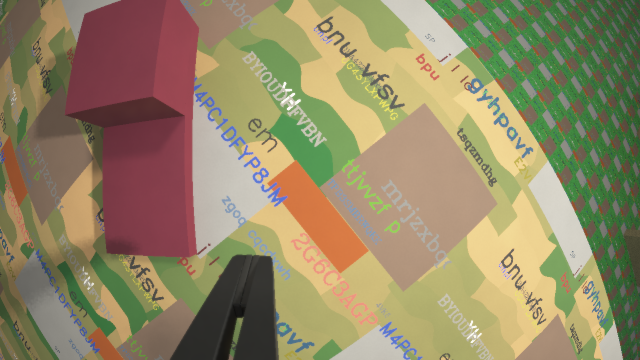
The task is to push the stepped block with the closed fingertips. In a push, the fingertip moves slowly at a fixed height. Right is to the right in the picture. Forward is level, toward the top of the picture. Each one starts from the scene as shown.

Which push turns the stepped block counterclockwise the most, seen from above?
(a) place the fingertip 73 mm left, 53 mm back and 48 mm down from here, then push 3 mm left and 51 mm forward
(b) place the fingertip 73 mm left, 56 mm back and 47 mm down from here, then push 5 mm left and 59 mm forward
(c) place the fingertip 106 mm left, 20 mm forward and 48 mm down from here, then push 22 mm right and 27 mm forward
(c)
